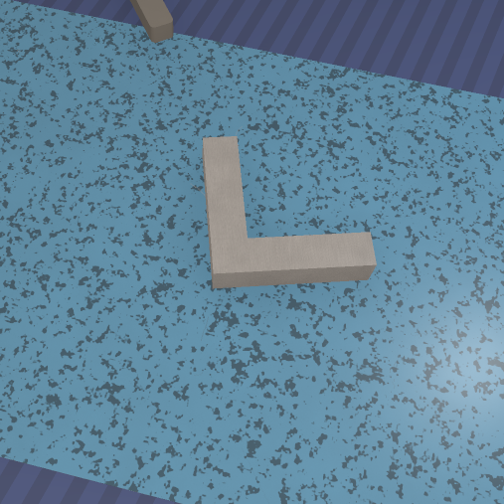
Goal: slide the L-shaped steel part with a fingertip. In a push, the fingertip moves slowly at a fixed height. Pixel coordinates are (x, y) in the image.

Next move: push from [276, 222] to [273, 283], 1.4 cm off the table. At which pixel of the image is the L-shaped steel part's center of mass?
[260, 231]

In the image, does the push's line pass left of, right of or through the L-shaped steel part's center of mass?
Right of it

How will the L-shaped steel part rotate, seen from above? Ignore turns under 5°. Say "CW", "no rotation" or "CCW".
CW
